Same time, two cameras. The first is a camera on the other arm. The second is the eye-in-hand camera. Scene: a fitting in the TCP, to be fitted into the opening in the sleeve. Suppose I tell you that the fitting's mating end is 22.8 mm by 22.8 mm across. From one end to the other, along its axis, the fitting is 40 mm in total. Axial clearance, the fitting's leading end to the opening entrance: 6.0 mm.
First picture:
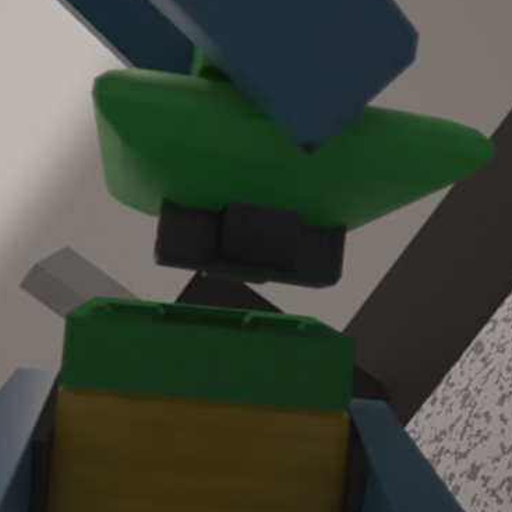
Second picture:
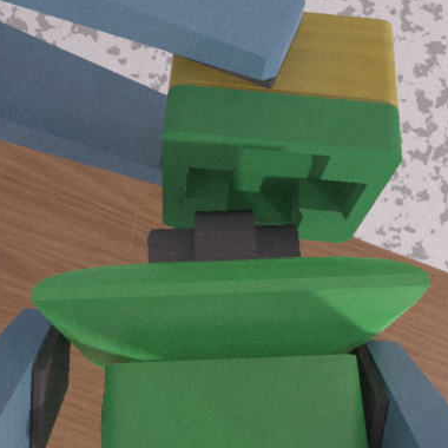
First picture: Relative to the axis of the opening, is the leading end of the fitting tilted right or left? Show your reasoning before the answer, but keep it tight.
Leading end at [242, 275]
20 mm back along its center line: [262, 121]
If it were straight, that would be at [256, 117]
The difference has a component of 6.3 px right
At about 7.81 px/mm, that's 6.3 / 7.81 = 0.8 mm
Its rear end leans asin(0.8 / 20) = 2° that way, so its leading end points left
Answer: left
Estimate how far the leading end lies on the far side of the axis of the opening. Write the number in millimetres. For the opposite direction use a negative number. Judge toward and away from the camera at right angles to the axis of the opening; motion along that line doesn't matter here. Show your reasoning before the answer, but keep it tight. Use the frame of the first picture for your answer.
The first picture: leading end at [242, 275], opening at [207, 315]
The second picture: leading end at [222, 235], opening at [267, 195]
Let g be the gap along the axis, d the offset away from the first picture's camera, and s the offset to the right in the first picture
s ≈ 4.1 mm
In the first picture it looks 5.4 mm out along the axis: 1.0 g + 0.08 d = 5.4
In the second picture it looks -7.0 mm across the axis (right is positive): 0.98 d - 0.18 s = -7.0
Solving: g = 5.9 mm, d = -6.4 mm
Answer: -6.4
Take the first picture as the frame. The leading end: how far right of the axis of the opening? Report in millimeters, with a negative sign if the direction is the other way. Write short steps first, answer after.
Leading end at [242, 275], opening at [207, 315]
Gap along the axis ≈ 6.0 mm
Pushed straight in, it lands at [238, 323]
Its miss has a component of 31.9 px right
Scale that way ≈ 7.75 px/mm
Offset = 31.9 / 7.75 = 4.1 mm
Answer: 4.1
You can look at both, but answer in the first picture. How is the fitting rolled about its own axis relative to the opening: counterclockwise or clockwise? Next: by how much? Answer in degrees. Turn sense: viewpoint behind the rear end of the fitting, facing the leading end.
3° counterclockwise
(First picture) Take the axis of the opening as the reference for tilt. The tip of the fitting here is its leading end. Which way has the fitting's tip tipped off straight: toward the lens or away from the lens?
Toward the lens, by 7°.
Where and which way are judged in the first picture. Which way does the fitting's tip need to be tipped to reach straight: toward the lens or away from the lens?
Away from the lens, by 7°.
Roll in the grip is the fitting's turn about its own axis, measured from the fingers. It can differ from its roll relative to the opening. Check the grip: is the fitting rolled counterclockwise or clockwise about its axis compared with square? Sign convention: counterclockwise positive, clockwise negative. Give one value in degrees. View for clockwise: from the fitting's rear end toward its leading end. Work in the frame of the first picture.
3
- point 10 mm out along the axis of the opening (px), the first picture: [214, 240]
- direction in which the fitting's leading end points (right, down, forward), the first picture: [-0.14, 0.97, -0.18]
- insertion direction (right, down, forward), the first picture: [-0.09, 0.99, -0.06]
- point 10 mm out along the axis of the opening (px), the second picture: [265, 254]
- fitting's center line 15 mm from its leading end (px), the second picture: [227, 331]
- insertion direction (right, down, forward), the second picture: [0.08, -0.88, 0.48]
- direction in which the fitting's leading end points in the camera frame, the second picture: [-0.04, -0.90, 0.43]
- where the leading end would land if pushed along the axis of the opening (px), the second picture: [224, 201]
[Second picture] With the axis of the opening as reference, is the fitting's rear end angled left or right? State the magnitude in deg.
7° right
